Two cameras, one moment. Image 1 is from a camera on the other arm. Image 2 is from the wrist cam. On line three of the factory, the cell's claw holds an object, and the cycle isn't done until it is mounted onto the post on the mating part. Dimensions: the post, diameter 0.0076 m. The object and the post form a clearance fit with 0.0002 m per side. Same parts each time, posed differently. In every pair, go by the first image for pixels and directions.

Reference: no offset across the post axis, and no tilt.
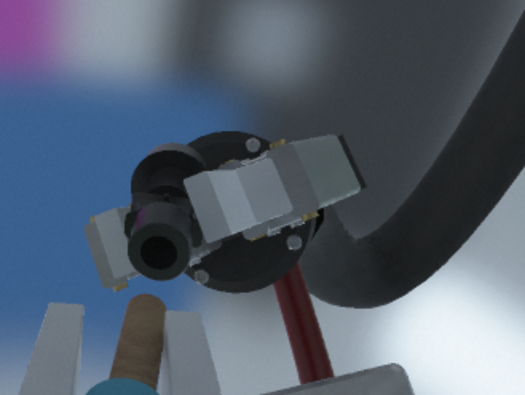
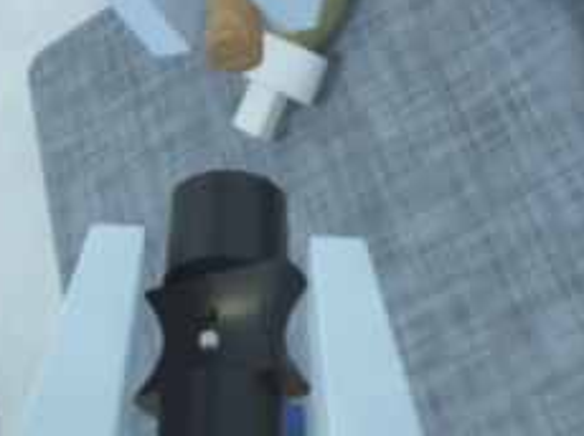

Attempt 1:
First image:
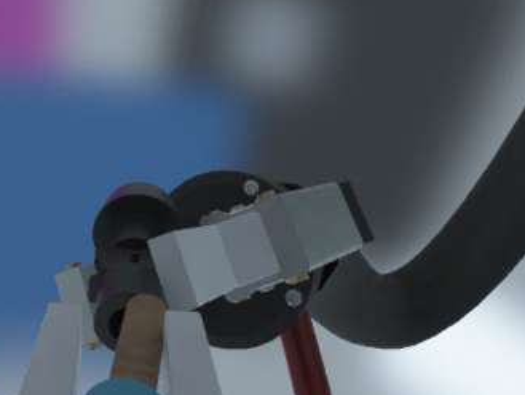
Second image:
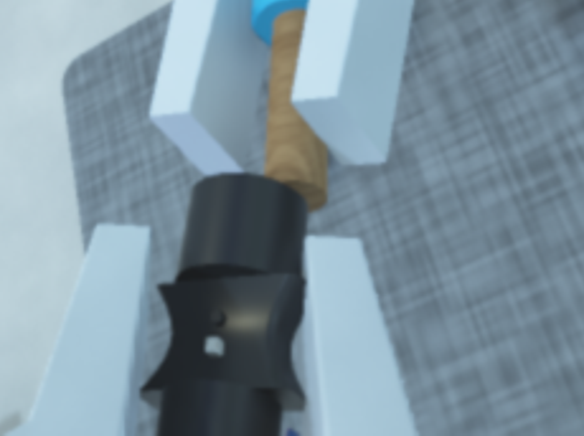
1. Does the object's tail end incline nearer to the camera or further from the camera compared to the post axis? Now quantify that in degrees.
Nearer, 1°
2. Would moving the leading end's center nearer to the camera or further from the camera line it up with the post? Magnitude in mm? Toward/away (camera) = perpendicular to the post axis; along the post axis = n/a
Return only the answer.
Nearer, 5.3 mm
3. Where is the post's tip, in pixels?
(146, 312)

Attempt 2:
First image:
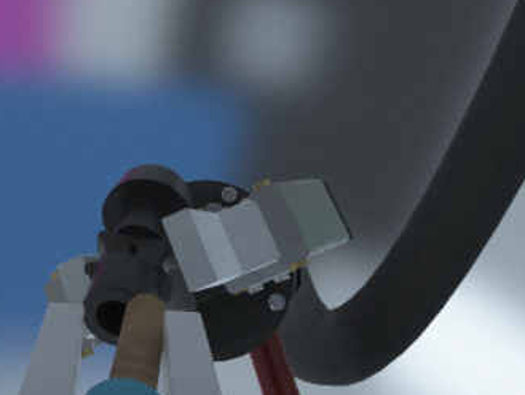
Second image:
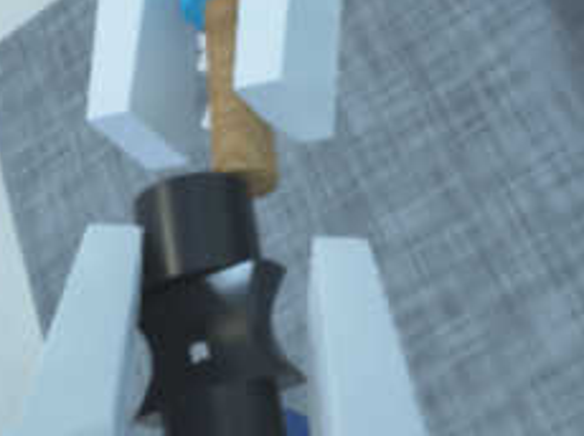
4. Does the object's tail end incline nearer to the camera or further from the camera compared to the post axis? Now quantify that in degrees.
Nearer, 7°
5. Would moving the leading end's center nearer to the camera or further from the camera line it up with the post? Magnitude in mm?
Nearer, 3.6 mm
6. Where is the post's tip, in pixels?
(146, 312)
